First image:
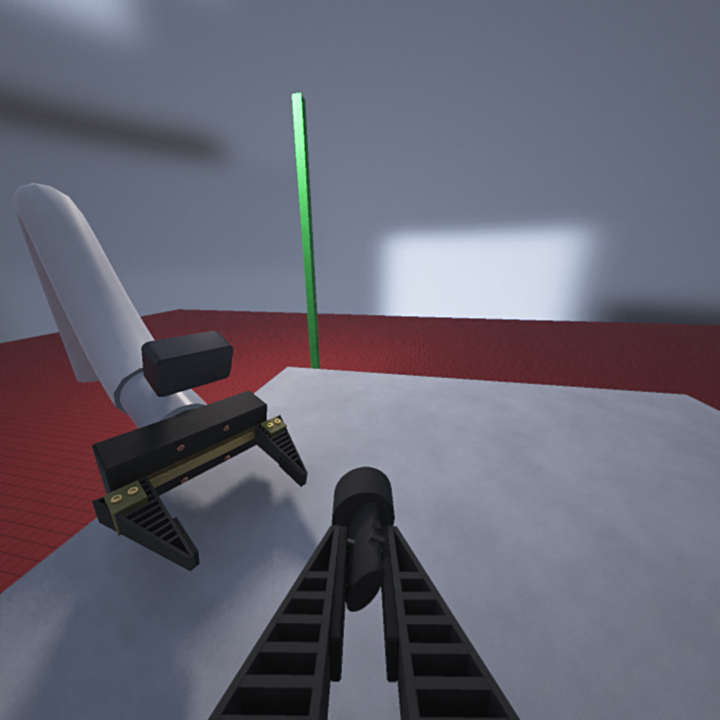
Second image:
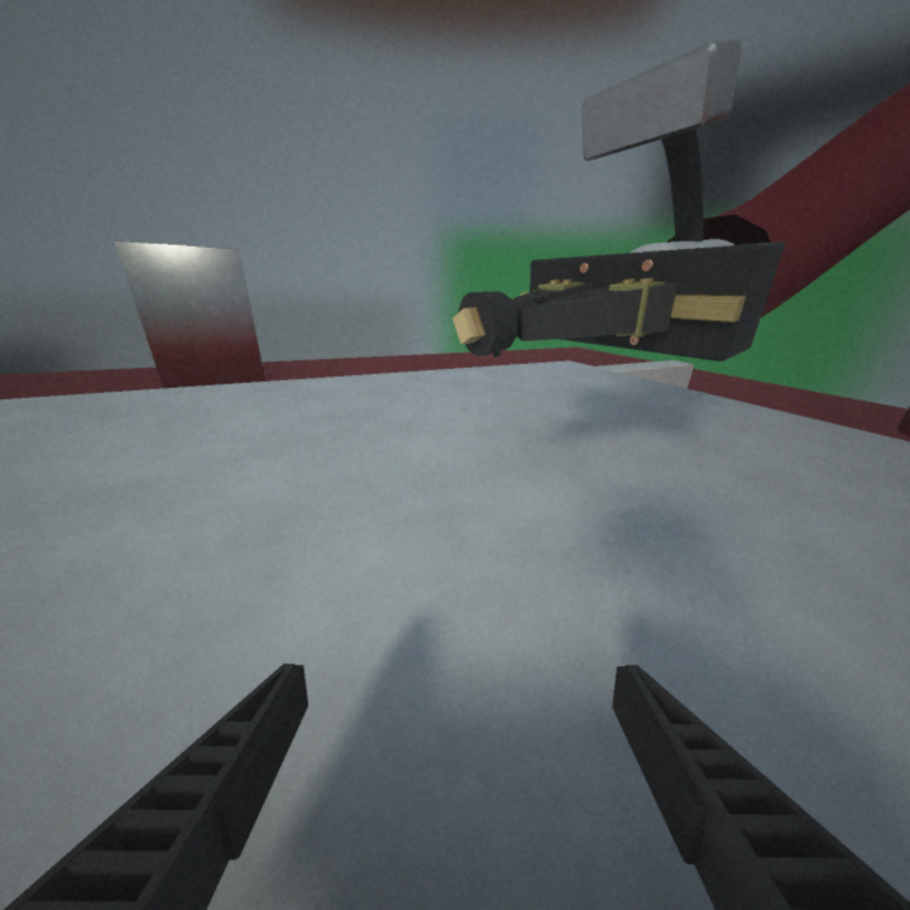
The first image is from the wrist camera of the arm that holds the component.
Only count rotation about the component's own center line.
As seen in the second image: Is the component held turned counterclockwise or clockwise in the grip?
Counterclockwise
